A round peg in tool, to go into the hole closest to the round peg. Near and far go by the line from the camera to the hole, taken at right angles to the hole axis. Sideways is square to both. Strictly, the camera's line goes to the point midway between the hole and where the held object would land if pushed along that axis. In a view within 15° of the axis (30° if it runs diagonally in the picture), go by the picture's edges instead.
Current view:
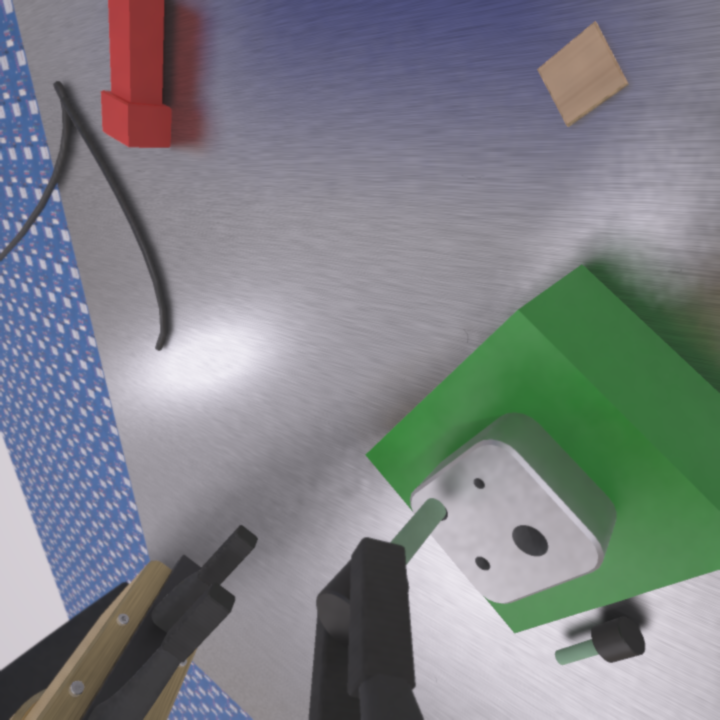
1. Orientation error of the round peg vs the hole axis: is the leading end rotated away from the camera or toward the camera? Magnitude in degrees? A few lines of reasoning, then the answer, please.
If it were straight, the round peg would be seen about 46° from end-on
It's seen about 45° from end-on
Its rear end leans 46 - 45 = 1° toward the camera, so its leading end points away from the camera
Answer: Away, 1°
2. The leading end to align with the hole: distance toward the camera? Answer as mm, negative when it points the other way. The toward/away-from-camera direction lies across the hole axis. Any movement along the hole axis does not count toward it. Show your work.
Leading end at [436, 506], hole at [437, 510]
Gap along the axis ≈ 3.9 mm
Pushed straight in, it lands at [442, 499]
Its miss has a component of 11.7 px toward the camera
Scale that way ≈ 2.39 px/mm
Offset = 11.7 / 2.39 = 4.9 mm
Answer: -4.9
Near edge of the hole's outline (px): [442, 504]
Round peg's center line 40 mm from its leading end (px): [354, 606]
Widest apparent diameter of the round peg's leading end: 19 px
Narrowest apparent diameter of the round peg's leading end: 13 px
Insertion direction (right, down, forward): [0.59, -0.32, 0.74]
